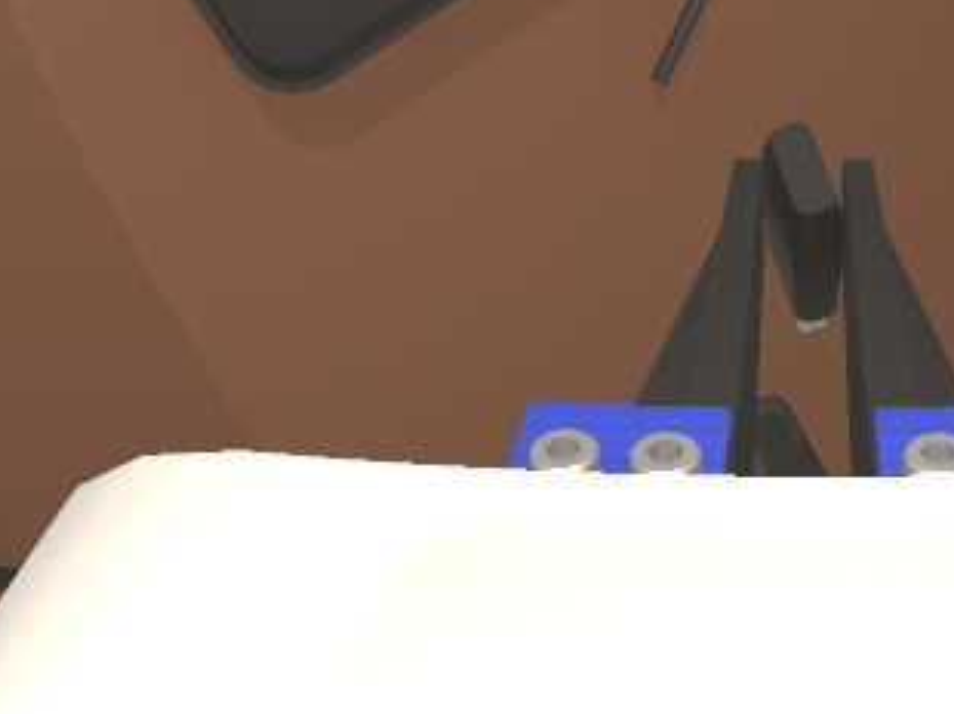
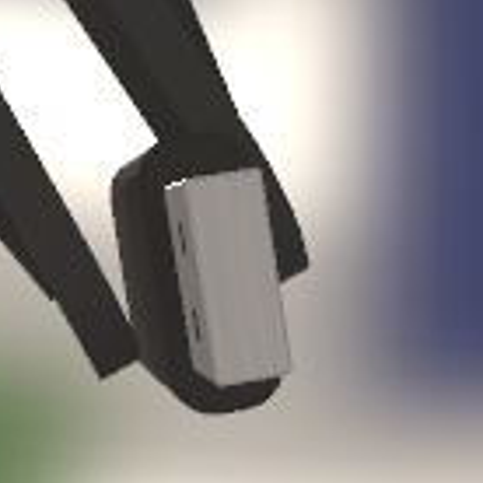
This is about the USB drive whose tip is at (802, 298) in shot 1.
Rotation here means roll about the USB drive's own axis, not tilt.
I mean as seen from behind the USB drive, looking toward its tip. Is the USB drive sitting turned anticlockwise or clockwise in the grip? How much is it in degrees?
anticlockwise, 19 degrees

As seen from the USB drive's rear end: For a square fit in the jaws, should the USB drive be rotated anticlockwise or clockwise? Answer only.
clockwise
